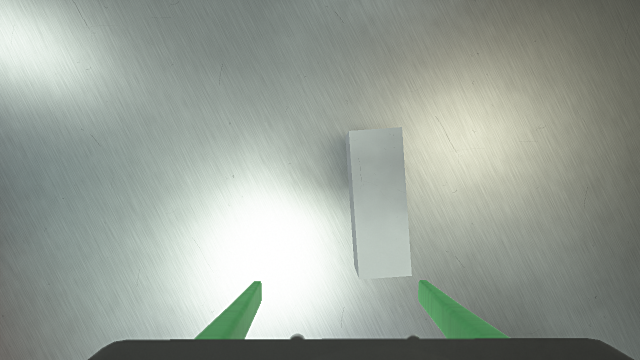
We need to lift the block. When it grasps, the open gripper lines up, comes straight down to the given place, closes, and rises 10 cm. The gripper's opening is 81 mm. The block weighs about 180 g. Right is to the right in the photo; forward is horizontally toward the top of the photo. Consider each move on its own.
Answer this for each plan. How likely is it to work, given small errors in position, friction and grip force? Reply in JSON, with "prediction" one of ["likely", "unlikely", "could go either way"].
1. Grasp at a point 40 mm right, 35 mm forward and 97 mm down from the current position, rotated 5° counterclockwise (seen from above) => {"prediction": "could go either way"}
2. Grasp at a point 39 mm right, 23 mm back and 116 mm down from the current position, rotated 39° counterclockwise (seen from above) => {"prediction": "unlikely"}
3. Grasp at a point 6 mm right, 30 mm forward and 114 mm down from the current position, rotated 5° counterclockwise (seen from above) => {"prediction": "unlikely"}
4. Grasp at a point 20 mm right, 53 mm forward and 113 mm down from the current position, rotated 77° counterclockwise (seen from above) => {"prediction": "unlikely"}
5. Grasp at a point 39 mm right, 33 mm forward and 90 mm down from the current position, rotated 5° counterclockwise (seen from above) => {"prediction": "unlikely"}
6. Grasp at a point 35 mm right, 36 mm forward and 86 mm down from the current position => {"prediction": "unlikely"}
